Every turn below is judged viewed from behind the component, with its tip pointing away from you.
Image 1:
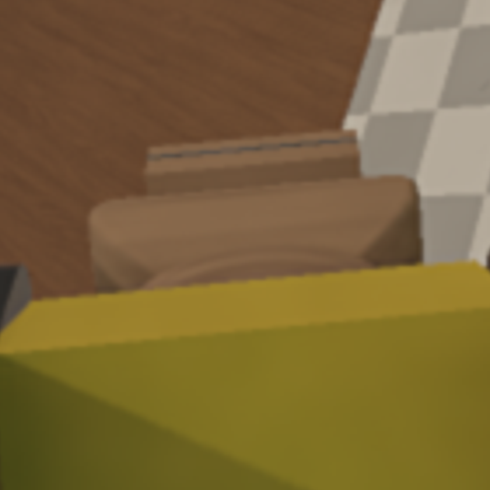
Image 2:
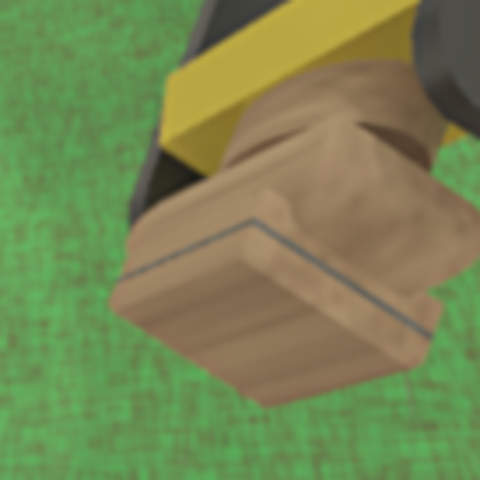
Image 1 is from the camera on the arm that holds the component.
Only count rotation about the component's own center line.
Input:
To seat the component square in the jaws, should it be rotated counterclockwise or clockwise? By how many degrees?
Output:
Clockwise, 3 degrees
